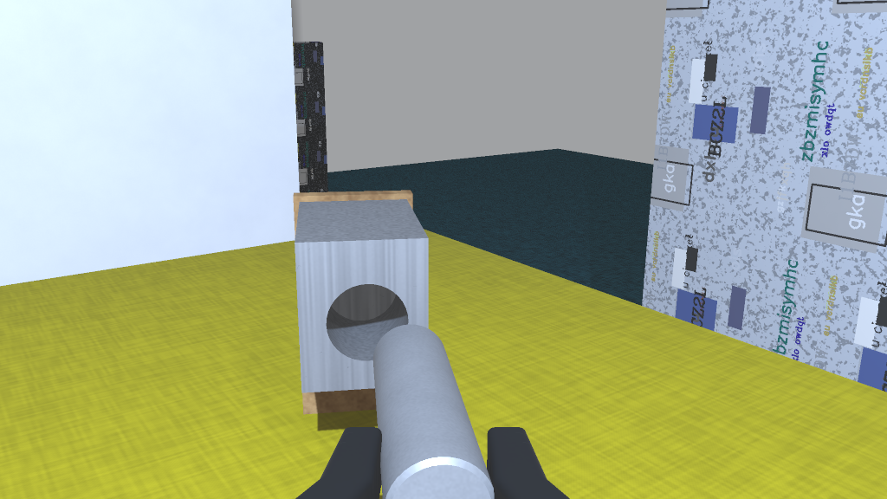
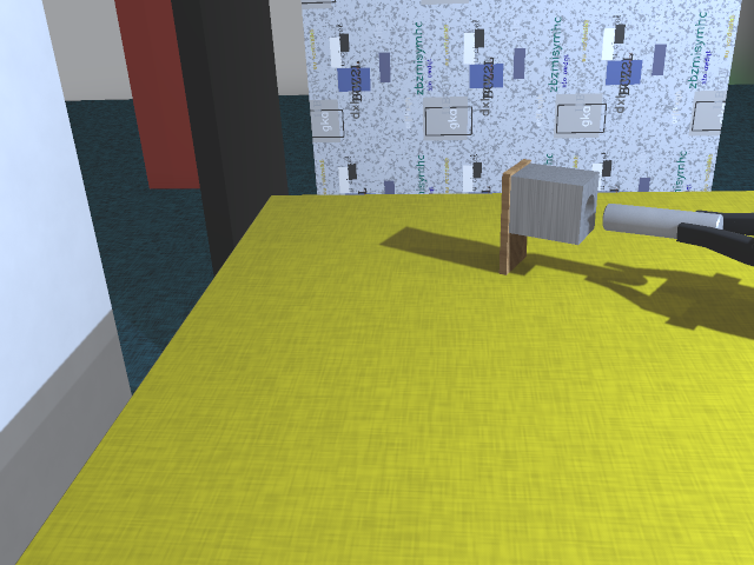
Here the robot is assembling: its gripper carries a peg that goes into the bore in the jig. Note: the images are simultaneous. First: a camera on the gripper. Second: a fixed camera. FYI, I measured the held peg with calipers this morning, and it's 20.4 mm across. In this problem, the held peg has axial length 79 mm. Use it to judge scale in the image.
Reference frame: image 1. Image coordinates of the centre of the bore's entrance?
(367,322)

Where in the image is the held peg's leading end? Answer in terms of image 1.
(409,358)

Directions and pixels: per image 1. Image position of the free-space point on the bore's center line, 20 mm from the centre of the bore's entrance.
(372,350)

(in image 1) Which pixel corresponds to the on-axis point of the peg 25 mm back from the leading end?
(416,392)

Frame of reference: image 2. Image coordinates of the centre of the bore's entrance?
(589,210)

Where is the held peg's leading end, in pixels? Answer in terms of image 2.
(606,216)

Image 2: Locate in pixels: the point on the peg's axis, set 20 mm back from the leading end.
(633,219)

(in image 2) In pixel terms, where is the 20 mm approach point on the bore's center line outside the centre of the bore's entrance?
(616,214)

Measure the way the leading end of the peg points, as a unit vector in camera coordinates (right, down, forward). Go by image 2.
[-0.81, -0.16, 0.56]

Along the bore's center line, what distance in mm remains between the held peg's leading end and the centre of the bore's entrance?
10.3 mm

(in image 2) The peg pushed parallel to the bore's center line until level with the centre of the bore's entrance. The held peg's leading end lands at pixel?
(593,214)

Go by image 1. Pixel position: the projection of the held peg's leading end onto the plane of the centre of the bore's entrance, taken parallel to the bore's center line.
(405,343)

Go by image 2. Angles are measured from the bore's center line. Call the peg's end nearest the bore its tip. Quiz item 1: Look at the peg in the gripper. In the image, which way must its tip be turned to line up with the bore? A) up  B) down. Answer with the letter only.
A

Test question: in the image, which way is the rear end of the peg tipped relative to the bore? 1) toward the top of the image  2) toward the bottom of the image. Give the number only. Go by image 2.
1

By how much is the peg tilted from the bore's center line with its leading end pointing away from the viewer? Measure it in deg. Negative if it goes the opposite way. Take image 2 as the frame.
+4

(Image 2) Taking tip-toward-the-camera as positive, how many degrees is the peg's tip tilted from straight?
-4 degrees

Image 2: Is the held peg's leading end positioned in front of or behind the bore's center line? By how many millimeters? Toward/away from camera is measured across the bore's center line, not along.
12.8 mm behind

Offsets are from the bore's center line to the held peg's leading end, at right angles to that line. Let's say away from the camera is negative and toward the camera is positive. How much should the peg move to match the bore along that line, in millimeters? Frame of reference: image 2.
+12.8 mm
